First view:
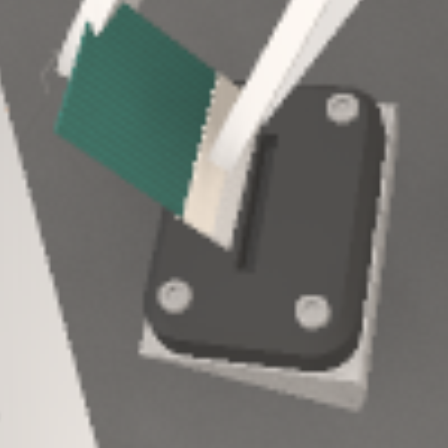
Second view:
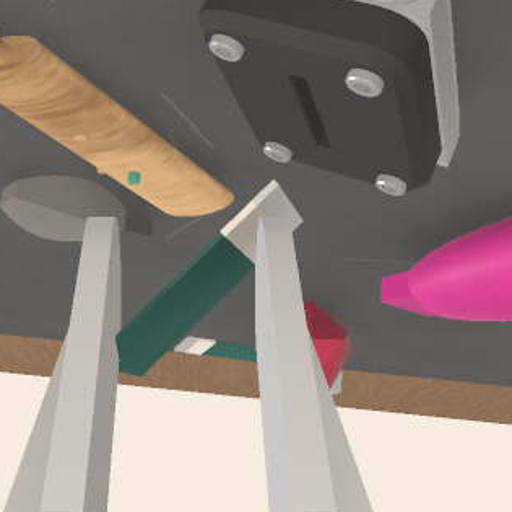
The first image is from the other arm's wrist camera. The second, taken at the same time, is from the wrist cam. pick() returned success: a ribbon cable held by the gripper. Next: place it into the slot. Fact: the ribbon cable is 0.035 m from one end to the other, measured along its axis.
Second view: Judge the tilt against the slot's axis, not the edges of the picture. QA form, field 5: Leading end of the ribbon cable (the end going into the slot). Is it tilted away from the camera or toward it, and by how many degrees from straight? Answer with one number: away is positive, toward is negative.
-13°

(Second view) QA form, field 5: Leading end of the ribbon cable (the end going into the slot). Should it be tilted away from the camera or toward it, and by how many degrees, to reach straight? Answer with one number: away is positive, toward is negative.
13°

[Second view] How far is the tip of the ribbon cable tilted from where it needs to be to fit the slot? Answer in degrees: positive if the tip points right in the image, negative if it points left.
+23°

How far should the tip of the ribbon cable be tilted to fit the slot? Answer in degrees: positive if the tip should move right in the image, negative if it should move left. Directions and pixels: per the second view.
-23°

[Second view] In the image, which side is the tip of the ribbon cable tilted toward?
Right

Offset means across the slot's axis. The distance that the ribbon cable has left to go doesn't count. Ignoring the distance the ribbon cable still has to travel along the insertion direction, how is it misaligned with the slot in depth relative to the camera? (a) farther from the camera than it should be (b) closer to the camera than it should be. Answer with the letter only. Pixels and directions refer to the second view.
a

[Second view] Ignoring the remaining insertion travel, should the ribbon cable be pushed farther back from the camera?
No.

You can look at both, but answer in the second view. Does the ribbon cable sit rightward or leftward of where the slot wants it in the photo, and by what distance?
Rightward, 2 mm

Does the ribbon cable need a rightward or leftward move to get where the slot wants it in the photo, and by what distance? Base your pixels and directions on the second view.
Leftward, 2 mm
